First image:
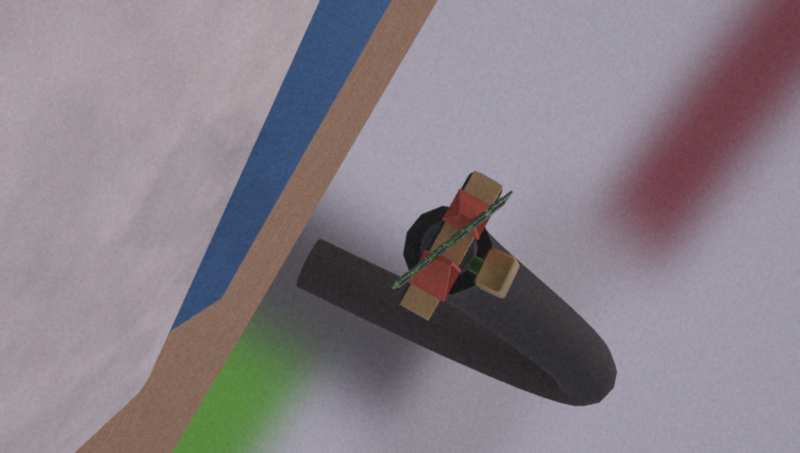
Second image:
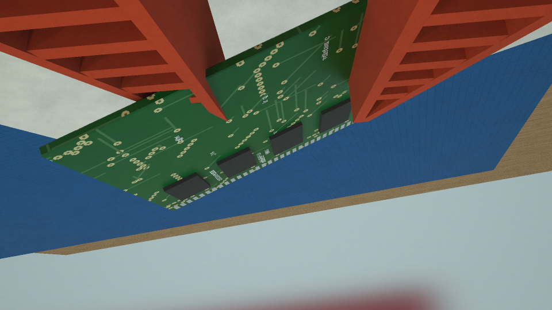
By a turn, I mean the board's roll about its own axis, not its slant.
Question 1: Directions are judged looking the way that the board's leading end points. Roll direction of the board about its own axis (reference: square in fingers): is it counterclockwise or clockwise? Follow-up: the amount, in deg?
23° counterclockwise
